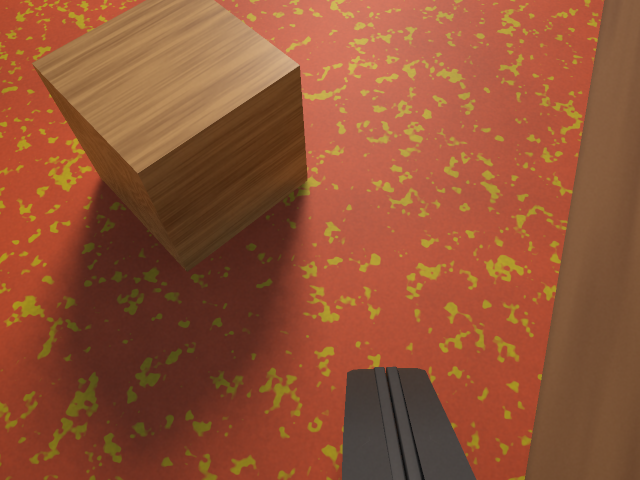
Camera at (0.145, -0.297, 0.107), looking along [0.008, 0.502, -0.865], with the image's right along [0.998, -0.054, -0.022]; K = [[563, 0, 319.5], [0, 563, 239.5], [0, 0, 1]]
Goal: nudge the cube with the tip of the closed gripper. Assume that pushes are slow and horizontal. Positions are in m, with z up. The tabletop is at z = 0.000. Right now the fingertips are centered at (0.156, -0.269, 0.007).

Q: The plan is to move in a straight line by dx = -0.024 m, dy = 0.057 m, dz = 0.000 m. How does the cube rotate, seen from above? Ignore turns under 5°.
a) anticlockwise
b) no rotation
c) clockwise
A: a
